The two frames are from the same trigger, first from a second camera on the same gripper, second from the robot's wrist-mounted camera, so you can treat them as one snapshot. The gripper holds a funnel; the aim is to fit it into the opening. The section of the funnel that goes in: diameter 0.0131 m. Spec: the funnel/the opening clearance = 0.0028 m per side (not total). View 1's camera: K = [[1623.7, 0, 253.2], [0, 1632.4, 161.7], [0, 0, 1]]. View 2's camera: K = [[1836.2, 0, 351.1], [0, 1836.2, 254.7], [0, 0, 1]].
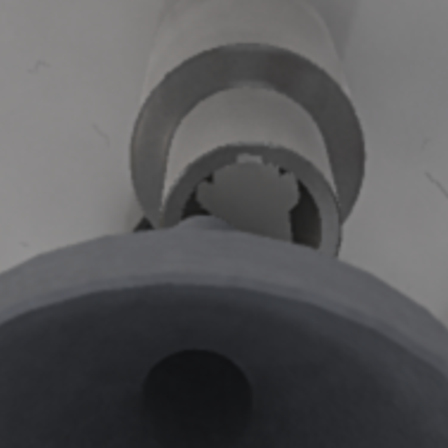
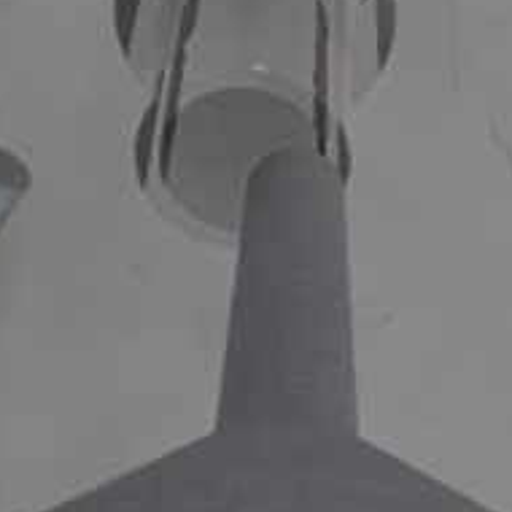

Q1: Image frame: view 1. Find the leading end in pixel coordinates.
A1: [203, 254]
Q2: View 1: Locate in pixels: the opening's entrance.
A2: [250, 231]
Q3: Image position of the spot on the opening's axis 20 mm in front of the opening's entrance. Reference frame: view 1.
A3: [253, 280]
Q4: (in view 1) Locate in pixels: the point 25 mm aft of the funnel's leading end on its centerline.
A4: [200, 324]
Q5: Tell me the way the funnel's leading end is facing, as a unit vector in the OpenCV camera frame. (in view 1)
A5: [-0.01, -0.26, 0.97]
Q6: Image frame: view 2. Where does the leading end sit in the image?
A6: [295, 189]
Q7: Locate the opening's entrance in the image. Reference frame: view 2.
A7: [242, 161]
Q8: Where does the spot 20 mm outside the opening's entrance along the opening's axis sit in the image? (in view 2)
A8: [233, 260]
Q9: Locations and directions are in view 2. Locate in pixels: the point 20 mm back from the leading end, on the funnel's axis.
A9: [291, 293]
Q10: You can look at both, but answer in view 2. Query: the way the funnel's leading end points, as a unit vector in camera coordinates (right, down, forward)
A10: [-0.01, -0.55, 0.84]
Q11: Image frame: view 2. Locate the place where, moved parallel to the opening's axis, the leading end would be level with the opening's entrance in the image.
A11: [296, 155]
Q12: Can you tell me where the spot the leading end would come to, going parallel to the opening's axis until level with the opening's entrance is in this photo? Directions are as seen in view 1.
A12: [204, 237]
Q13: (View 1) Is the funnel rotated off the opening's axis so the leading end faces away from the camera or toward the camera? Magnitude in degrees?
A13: 0°
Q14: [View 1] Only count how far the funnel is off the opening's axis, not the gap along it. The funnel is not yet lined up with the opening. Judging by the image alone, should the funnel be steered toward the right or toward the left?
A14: Toward the right
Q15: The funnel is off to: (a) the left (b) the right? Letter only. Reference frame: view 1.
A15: a
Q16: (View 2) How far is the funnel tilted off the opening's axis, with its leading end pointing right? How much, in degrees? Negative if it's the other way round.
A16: 0
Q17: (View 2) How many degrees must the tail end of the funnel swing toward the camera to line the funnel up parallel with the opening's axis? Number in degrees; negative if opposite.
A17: 0
